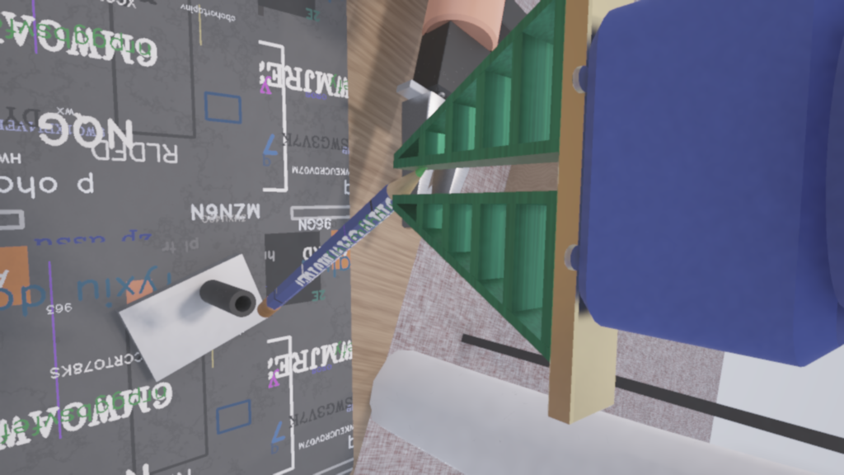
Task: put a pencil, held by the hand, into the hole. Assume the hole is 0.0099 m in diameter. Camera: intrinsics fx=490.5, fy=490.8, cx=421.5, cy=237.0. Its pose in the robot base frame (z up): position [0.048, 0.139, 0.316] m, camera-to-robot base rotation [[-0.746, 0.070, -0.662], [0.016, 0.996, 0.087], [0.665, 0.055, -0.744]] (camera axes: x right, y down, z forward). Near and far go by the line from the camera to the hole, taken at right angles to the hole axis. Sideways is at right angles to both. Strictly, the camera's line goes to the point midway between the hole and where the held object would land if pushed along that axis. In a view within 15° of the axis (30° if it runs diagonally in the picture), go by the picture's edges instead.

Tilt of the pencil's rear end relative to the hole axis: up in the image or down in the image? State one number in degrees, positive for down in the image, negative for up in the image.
-21

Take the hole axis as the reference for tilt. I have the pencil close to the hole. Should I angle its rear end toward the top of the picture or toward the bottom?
Bottom

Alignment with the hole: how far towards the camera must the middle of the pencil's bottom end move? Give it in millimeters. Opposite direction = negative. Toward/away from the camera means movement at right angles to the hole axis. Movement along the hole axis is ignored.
-9.7

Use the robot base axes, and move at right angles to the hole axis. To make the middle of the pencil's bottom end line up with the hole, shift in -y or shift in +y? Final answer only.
+y

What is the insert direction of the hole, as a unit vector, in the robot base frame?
[0.00, 0.00, -1.00]

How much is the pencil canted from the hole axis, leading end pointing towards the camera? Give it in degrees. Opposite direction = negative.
-16

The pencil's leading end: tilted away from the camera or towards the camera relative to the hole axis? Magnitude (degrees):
16° away

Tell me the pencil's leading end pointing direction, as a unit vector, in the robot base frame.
[-0.05, 0.44, -0.90]

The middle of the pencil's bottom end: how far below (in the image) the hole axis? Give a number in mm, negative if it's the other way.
-1.0

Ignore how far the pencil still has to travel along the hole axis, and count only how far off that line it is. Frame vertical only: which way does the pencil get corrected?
Toward the bottom
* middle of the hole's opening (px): [243, 303]
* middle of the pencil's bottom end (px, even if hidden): [264, 310]
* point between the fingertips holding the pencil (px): [404, 182]
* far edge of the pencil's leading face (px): [270, 311]
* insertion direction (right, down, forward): [-0.67, -0.05, 0.74]
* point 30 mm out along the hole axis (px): [264, 312]
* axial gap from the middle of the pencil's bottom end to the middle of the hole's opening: 48.5 mm
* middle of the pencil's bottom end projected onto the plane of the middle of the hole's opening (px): [229, 296]
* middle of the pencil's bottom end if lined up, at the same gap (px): [279, 318]
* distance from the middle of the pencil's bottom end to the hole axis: 9.7 mm
